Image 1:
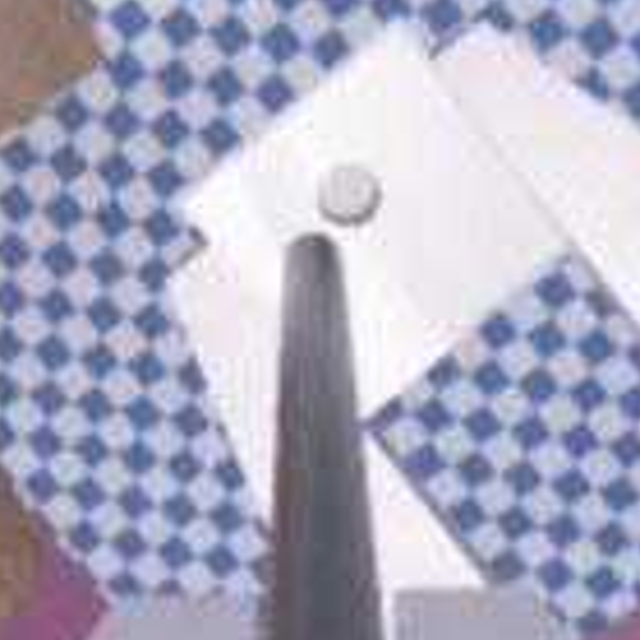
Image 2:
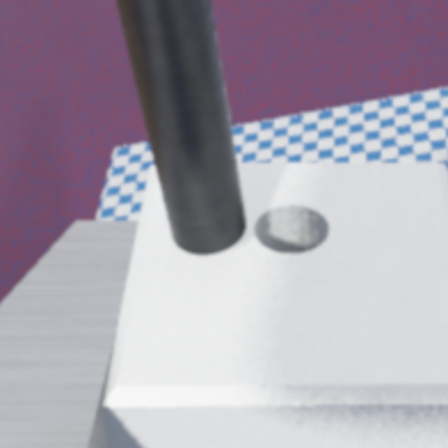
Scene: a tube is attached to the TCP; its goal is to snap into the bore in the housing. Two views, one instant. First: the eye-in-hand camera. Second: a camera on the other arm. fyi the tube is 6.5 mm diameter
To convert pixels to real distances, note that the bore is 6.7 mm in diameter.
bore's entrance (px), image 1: [348, 195]
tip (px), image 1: [313, 263]
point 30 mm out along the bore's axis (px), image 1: [355, 209]
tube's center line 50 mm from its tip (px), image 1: [317, 397]
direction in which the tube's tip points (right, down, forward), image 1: [-0.02, -0.29, 0.96]
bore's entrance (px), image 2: [291, 228]
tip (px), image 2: [208, 226]
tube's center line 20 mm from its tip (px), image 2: [170, 31]
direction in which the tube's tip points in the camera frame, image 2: [0.07, 0.77, 0.64]
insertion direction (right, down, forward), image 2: [0.00, 0.83, 0.55]
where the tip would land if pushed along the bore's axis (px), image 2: [210, 251]
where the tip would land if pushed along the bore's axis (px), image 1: [313, 261]
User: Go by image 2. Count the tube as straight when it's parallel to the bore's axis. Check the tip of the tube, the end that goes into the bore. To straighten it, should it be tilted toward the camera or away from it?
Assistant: Toward the camera
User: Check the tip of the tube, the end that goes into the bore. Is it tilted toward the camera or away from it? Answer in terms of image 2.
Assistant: Away from it
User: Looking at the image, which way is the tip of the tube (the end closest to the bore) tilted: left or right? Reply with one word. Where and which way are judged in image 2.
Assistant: right
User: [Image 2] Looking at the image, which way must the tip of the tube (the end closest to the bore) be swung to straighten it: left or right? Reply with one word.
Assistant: left
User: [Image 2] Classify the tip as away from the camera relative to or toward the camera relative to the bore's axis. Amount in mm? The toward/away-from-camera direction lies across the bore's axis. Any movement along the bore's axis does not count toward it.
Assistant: toward, 2.5 mm
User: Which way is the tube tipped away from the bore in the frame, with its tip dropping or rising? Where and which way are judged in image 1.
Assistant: rising
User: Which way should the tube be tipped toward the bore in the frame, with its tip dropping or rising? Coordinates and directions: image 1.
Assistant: dropping
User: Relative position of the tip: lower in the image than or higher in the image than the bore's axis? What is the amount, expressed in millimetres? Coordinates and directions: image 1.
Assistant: lower, 6.6 mm
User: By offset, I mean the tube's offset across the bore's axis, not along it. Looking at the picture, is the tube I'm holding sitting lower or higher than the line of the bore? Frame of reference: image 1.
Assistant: lower
